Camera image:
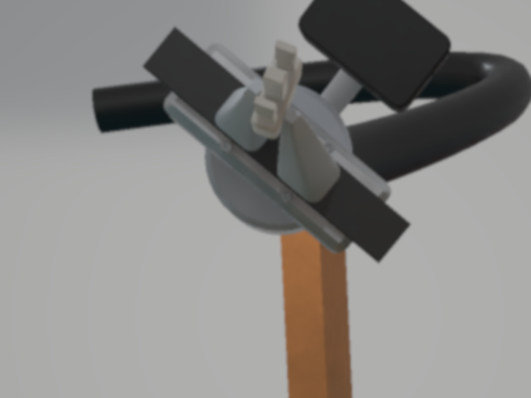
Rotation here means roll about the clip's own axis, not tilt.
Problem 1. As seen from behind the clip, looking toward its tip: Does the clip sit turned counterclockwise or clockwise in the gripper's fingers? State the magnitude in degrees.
Clockwise, 19.1°

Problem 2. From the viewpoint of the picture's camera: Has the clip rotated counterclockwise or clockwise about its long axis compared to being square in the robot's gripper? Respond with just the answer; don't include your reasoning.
Counterclockwise
